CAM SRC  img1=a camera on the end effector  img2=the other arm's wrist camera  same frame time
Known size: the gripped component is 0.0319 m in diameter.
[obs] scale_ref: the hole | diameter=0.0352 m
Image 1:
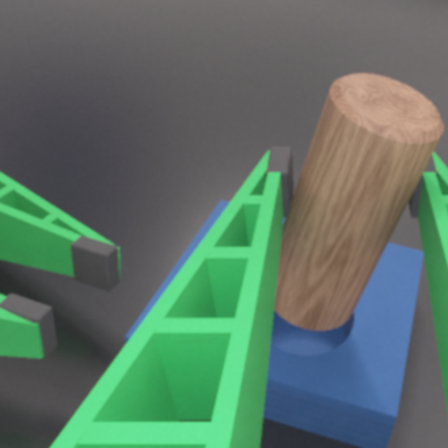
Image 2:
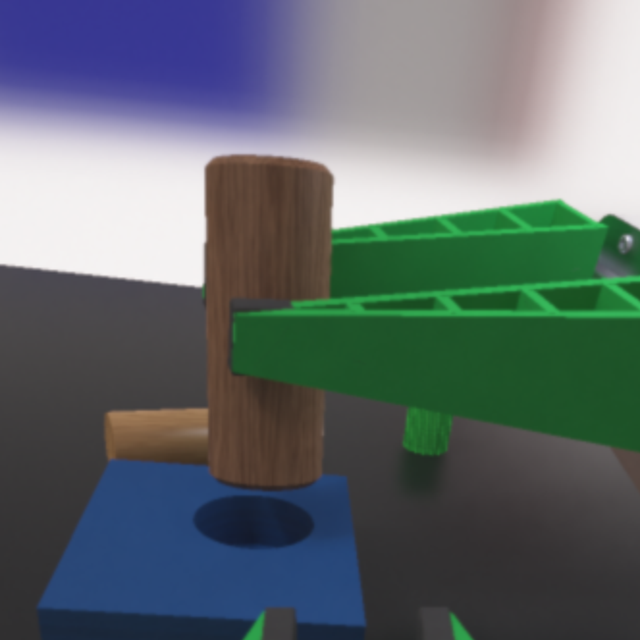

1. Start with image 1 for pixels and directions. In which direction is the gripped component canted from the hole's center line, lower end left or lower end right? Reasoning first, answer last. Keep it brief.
Lower end at (308, 294)
50 mm back along its center line: (356, 182)
If it were straight, that would be at (324, 175)
The difference has a component of 32.1 px right
At about 3.47 px/mm, that's 32.1 / 3.47 = 9.3 mm
Its top leans asin(9.3 / 50) = 11° that way, so its lower end points left
So: left

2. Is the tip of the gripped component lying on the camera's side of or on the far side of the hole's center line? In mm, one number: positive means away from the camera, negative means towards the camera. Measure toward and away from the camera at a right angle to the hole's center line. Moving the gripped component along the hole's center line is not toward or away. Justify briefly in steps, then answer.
Image 1: lower end at (308, 294), hole at (305, 313)
Image 2: lower end at (265, 479), hole at (254, 520)
Let g be the gap along the axis, d the offset away from image 1's camera, and s the offset to the right in image 1
s ≈ 0.3 mm
In image 1 it looks 6.2 mm out along the axis: 0.65 g + 0.76 d = 6.2
In image 2 it looks 11.8 mm out along the axis: 0.9 g - 0.07 d + 0.44 s = 11.8
Solving: g = 12.8 mm, d = -2.7 mm
So: -2.7
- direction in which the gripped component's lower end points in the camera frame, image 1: [-0.30, 0.78, 0.55]
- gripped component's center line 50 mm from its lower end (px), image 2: (268, 287)
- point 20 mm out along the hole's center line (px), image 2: (256, 455)
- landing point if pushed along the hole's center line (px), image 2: (263, 519)
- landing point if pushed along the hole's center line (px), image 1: (305, 319)

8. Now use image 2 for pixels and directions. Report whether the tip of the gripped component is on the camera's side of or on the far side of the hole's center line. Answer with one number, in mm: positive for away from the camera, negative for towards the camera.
0.7

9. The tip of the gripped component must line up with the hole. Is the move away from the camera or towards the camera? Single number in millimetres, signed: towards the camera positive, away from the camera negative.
0.7

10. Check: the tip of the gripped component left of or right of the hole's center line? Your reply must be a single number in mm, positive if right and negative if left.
2.7

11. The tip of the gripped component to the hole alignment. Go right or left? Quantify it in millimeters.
left, 2.7 mm
